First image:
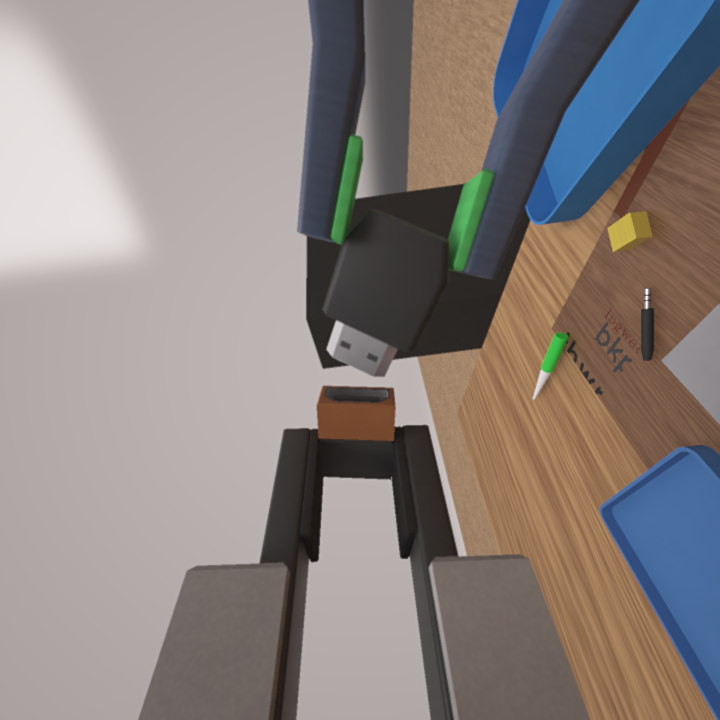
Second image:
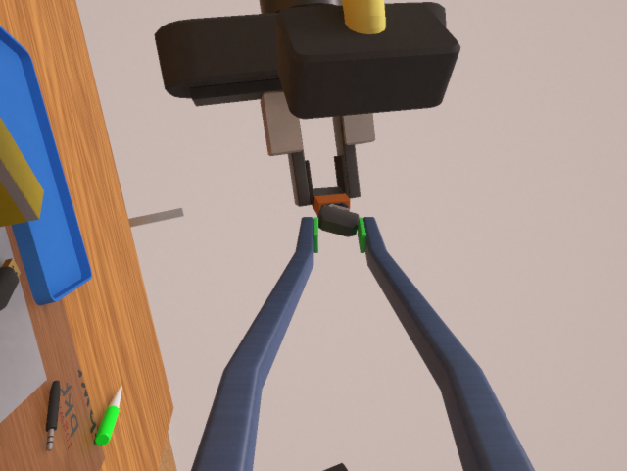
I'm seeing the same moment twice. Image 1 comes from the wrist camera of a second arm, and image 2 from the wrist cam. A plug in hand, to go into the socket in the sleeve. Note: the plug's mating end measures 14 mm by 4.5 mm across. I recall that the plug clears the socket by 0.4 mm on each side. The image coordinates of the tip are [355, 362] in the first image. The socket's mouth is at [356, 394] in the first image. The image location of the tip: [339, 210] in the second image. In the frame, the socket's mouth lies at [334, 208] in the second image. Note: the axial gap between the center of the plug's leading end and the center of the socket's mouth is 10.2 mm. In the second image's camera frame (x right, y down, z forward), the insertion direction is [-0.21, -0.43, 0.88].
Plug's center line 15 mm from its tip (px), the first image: [380, 301]
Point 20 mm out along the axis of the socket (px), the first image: [357, 315]
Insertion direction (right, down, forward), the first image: [-0.01, 0.90, 0.44]
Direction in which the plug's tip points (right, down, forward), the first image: [-0.32, 0.79, 0.51]
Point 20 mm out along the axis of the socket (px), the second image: [344, 223]
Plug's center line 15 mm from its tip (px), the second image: [338, 218]
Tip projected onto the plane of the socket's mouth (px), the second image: [334, 203]
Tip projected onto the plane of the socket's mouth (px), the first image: [355, 402]

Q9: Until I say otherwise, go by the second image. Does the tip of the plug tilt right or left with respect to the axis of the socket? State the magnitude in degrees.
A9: 19° right

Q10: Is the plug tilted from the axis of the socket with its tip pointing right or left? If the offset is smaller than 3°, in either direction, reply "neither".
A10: Right

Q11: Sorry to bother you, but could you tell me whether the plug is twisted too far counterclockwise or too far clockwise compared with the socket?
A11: Clockwise

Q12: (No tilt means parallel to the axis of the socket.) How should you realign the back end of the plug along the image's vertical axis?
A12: Tilt it down

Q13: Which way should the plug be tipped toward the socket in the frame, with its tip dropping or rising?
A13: rising

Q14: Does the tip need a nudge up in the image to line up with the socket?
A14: No

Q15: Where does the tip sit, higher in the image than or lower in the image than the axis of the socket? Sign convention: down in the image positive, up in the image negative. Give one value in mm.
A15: -3.1

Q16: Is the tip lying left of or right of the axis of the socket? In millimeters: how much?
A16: 0.1 mm right

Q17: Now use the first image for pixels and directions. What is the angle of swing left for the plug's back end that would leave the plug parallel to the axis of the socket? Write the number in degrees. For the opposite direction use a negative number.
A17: 19

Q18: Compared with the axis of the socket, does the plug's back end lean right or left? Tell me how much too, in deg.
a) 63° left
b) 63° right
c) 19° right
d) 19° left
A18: c
